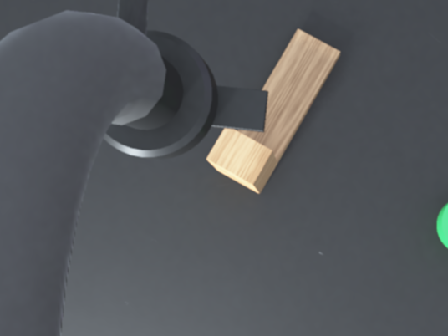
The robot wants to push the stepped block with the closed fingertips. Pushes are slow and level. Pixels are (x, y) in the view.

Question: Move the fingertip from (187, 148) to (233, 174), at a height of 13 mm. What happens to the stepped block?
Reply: It slides, and turns counterclockwise by about 25° (seen from above).
